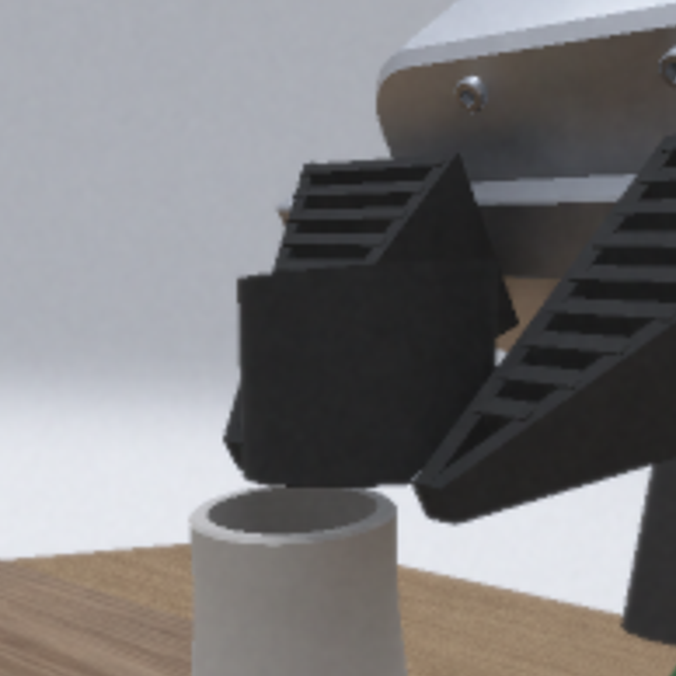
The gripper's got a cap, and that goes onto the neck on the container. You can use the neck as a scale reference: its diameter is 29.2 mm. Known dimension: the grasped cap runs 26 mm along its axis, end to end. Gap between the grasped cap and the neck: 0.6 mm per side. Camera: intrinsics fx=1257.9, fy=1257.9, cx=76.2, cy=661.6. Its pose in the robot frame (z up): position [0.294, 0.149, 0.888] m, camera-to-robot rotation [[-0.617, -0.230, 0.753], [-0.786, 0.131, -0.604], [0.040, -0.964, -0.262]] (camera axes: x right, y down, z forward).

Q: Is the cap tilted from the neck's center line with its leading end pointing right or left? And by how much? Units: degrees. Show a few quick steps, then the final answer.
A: Leading end at (365, 473)
20 mm back along its center line: (365, 319)
If it were straight, that would be at (363, 321)
The difference has a component of 2.3 px right
At about 7.91 px/mm, that's 2.3 / 7.91 = 0.3 mm
Its tail end leans asin(0.3 / 20) = 1° that way, so its leading end points left
So: left, 1 degree

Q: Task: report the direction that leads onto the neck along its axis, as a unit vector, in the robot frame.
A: [0.01, -0.19, -0.98]

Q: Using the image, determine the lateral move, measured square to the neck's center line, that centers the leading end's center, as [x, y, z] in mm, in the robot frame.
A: [11.1, 2.8, -0.4]

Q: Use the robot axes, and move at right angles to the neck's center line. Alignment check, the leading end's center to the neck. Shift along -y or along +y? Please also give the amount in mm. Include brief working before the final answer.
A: Move right ≈ -10.2 mm, along [-0.75, -0.65, 0.12]
Move farther from the camera ≈ 5.3 mm, along [0.66, -0.73, 0.15]
y: -10.2 × -0.65 + 5.3 × -0.73 = 2.8 mm
So: +y, 2.8 mm

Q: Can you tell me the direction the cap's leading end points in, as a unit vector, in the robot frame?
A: [-0.08, -0.07, -0.99]

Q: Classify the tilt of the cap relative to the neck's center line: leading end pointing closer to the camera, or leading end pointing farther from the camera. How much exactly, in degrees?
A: closer, 8 degrees

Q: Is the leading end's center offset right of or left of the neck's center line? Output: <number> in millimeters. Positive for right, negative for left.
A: 10.2

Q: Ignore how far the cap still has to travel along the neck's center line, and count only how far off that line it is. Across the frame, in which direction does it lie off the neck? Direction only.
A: right

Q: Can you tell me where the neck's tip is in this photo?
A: (291, 509)

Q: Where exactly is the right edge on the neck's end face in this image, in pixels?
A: (392, 504)

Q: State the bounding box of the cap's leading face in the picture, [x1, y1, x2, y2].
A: [243, 460, 493, 488]

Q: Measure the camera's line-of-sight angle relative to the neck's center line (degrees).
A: 74 degrees

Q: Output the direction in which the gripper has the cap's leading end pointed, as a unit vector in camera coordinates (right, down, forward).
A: [0.06, 0.97, 0.24]

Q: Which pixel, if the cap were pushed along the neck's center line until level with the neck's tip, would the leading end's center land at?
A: (366, 516)

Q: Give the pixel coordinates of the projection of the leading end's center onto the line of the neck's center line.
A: (289, 467)

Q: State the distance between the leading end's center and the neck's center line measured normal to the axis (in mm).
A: 11.5 mm
